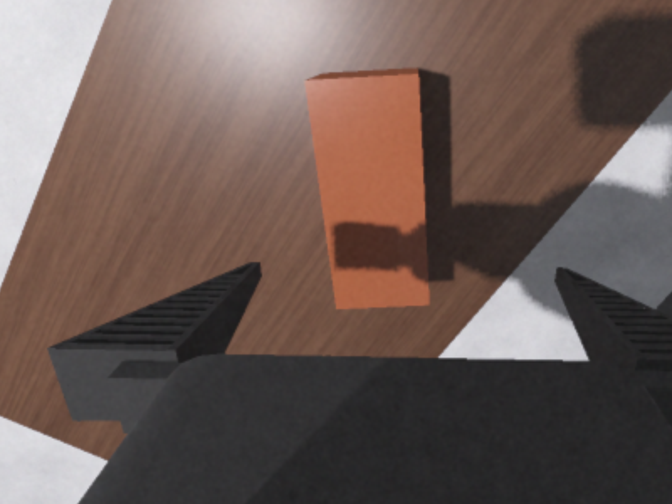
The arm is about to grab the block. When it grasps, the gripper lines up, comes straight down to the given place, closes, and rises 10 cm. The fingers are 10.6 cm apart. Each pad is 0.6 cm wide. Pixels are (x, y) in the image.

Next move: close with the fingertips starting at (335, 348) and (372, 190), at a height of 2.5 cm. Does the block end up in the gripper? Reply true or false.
false
